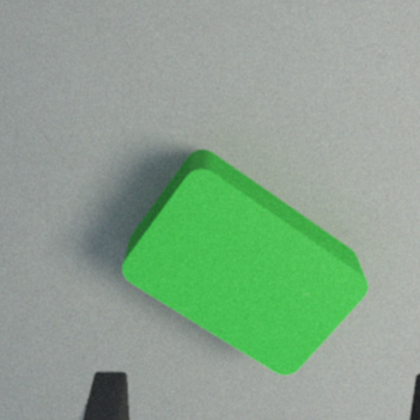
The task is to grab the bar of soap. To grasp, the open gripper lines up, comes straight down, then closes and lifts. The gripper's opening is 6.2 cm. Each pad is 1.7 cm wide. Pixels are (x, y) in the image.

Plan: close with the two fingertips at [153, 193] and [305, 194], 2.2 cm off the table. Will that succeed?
No
